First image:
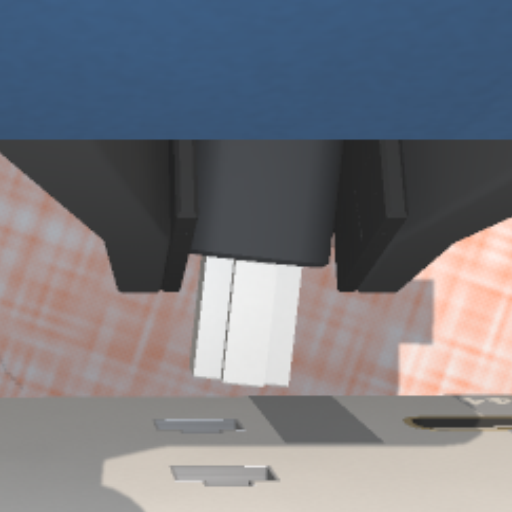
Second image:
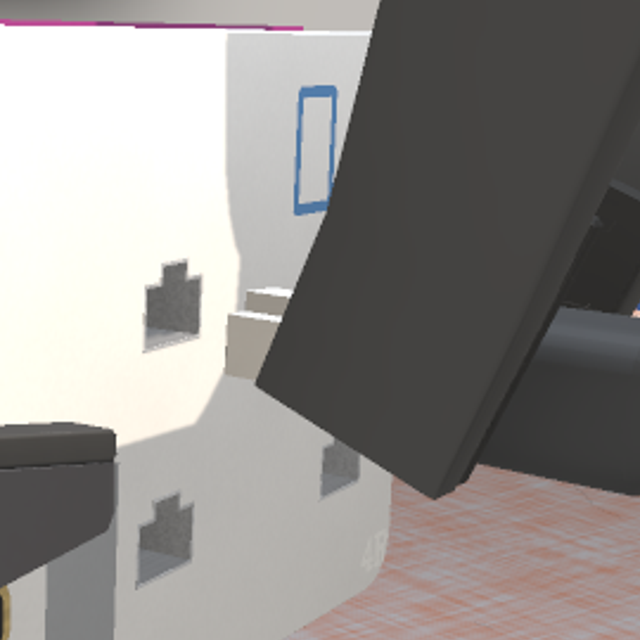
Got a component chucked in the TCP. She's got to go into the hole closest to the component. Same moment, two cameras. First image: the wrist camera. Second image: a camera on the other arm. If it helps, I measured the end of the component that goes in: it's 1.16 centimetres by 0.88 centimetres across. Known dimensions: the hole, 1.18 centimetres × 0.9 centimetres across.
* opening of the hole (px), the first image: (223, 473)
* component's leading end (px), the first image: (237, 377)
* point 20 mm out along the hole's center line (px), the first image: (224, 311)
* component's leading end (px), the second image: (255, 338)
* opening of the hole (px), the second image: (173, 312)
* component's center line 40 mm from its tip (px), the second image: (617, 400)
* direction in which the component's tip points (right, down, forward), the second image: [-0.72, -0.11, 0.68]
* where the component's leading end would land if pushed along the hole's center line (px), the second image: (164, 325)
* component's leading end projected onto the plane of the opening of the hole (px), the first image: (237, 470)

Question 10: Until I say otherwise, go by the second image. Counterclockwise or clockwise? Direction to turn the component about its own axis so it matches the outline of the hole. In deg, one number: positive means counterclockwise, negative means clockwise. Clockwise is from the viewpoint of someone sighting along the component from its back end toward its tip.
2

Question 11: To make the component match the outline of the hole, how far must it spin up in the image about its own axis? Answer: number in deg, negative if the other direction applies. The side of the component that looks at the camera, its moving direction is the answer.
-2

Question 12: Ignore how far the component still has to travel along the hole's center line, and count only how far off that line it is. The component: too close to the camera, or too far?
Too close

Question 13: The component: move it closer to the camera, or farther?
Farther

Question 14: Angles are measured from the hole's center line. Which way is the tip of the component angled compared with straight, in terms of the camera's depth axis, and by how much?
Away from the camera, 6°

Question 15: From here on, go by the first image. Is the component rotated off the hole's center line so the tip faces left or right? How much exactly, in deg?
left, 6 deg

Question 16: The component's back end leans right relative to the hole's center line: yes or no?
yes
